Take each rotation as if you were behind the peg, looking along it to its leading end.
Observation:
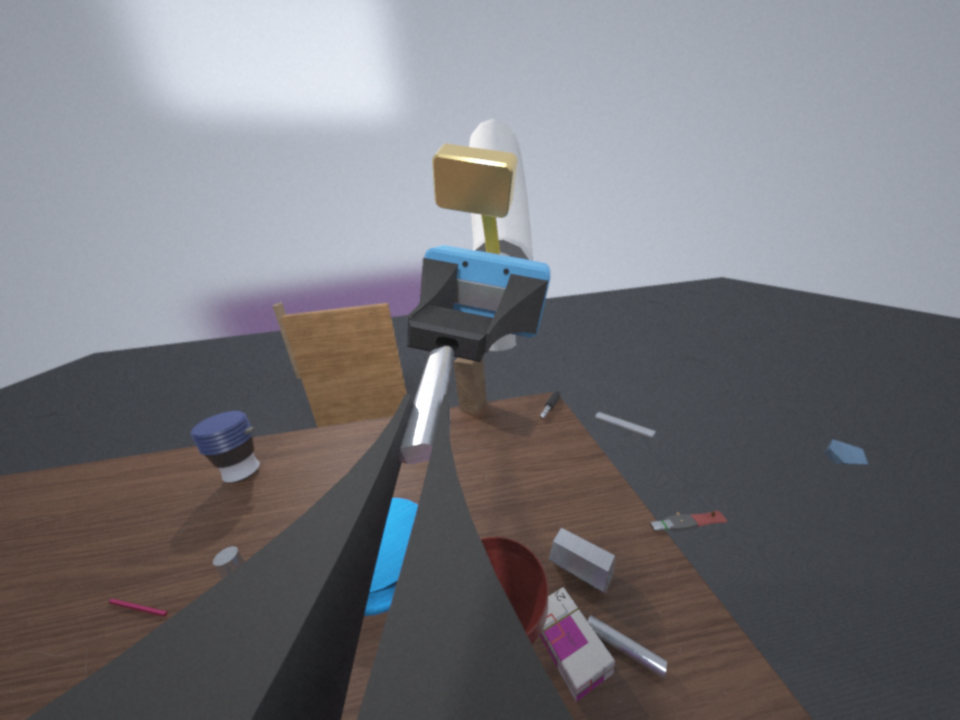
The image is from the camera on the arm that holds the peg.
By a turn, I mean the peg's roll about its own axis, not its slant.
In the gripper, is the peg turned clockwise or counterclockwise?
Counterclockwise

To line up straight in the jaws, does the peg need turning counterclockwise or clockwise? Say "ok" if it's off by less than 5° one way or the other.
Clockwise
